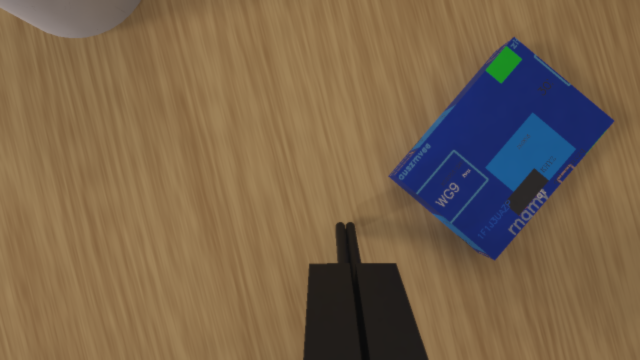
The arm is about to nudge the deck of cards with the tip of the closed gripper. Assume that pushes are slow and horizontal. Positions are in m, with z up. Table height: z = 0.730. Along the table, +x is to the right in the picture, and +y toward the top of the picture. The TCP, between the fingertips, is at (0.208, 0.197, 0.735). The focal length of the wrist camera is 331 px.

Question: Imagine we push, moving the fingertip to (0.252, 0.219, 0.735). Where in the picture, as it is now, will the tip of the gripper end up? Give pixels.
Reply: (436, 182)

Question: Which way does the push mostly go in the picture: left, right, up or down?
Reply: right

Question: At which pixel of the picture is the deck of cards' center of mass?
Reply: (495, 150)

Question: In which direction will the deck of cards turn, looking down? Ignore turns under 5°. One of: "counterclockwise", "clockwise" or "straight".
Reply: straight
